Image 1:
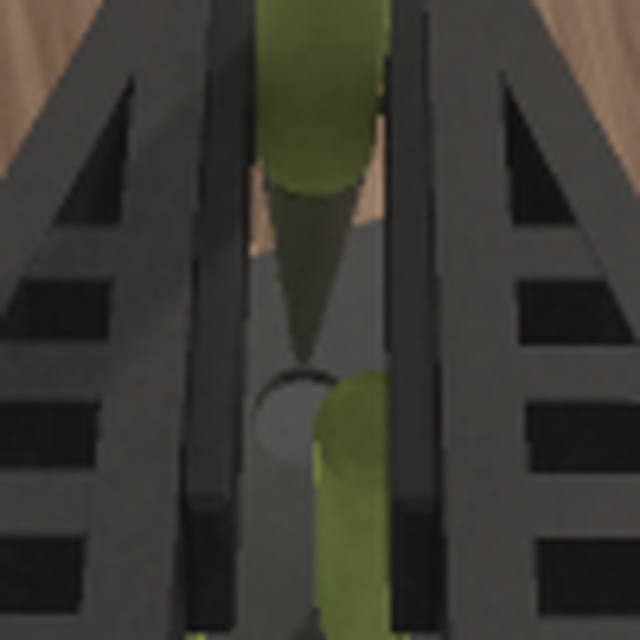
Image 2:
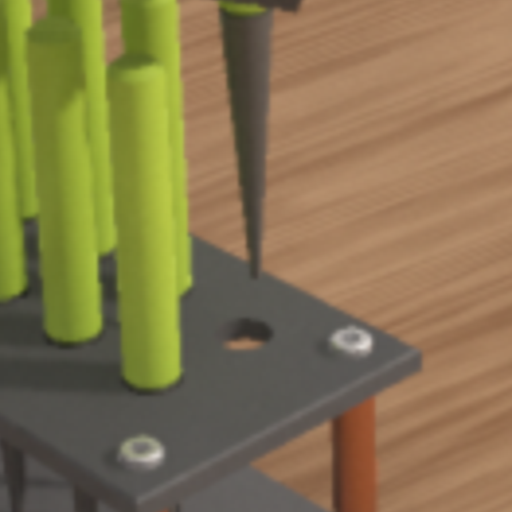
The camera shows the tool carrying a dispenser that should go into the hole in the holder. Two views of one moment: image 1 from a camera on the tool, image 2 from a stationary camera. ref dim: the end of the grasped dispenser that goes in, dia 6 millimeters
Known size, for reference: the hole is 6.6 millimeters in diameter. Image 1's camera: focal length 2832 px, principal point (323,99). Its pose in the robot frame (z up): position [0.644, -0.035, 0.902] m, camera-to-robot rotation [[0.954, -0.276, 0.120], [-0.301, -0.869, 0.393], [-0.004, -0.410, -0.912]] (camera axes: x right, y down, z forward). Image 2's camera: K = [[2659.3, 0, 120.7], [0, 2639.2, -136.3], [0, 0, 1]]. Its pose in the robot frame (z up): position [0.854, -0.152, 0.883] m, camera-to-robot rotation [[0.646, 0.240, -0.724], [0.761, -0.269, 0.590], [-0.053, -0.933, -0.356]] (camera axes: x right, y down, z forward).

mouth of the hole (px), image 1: (304,416)
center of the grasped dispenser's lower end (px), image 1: (302,354)
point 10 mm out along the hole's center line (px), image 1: (302,366)
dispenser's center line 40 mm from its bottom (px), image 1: (317,97)
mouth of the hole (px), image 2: (243,333)
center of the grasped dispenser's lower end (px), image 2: (255,276)
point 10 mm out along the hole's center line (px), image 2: (240,256)
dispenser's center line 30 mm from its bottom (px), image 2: (246,37)
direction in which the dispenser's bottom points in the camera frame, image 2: [0.05, 0.92, 0.39]
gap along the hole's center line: 7 mm
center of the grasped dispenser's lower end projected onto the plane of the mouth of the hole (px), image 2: (257,329)
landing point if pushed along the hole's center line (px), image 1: (303,389)

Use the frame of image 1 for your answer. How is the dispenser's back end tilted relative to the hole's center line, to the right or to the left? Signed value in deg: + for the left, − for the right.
-2

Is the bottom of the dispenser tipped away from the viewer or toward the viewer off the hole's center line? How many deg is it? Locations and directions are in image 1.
away, 1 degree

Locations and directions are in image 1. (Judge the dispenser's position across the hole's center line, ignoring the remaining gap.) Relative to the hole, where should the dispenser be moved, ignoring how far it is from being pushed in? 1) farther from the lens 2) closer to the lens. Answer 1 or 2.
2
